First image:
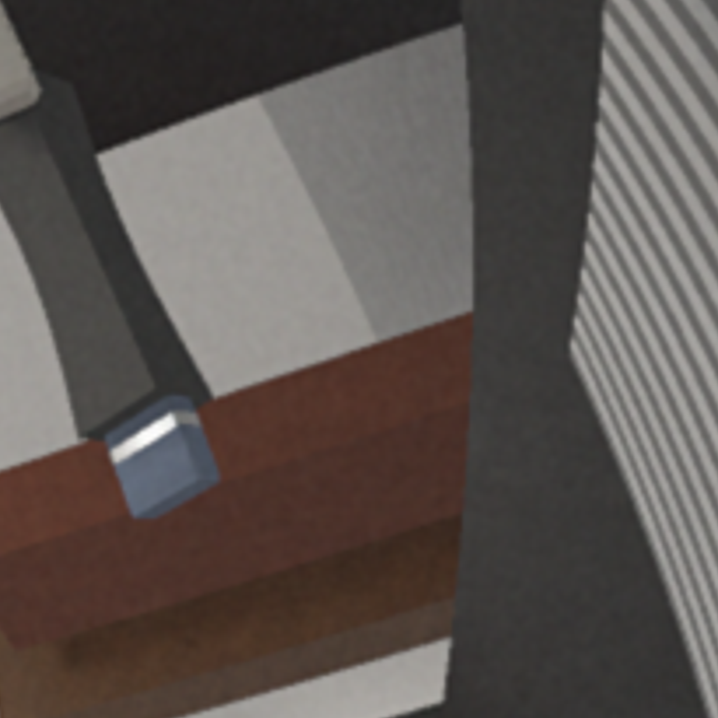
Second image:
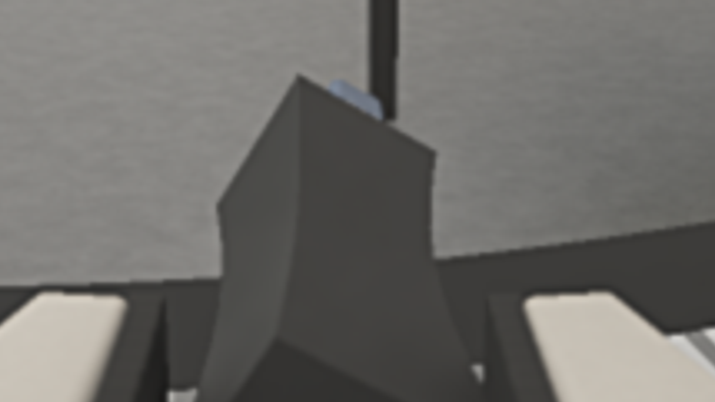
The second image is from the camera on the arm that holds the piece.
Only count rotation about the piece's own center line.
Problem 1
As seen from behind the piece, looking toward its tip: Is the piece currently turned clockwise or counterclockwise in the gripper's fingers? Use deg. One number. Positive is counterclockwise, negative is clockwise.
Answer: -31
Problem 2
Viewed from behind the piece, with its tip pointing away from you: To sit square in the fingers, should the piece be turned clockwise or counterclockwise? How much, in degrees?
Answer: counterclockwise, 31°
